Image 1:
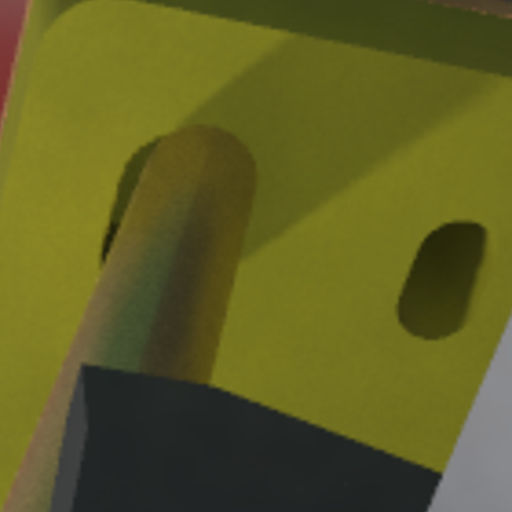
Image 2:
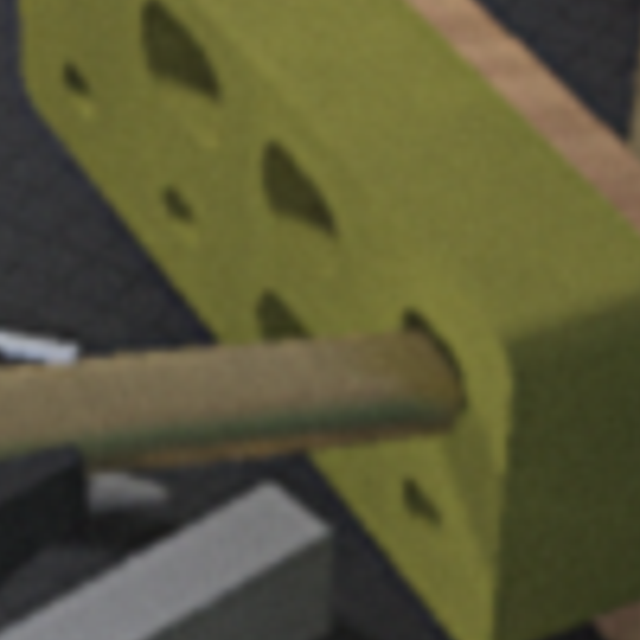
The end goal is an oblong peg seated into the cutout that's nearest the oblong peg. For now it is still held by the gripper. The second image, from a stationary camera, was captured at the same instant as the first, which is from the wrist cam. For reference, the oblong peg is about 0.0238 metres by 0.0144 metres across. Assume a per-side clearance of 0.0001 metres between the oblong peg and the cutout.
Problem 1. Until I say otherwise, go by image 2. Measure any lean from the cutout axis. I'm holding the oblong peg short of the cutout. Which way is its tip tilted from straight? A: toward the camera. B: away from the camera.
B
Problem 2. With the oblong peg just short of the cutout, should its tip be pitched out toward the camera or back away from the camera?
Out toward the camera
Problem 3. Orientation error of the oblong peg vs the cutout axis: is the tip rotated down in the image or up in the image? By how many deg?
Down, 10.7°
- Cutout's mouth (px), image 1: (167, 224)
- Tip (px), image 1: (189, 214)
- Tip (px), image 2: (430, 381)
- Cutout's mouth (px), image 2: (432, 362)
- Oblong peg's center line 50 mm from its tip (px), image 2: (185, 407)
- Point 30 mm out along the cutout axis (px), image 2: (290, 408)
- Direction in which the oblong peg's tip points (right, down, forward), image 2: [0.88, -0.03, 0.47]
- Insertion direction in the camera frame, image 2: [0.87, -0.23, 0.43]
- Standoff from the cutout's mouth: 2.0 mm
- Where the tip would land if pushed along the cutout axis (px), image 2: (439, 378)
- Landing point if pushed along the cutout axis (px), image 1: (187, 209)
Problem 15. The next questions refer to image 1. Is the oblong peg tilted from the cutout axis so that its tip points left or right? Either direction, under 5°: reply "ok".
Right
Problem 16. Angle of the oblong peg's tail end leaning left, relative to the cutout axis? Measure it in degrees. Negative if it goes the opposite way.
11.6
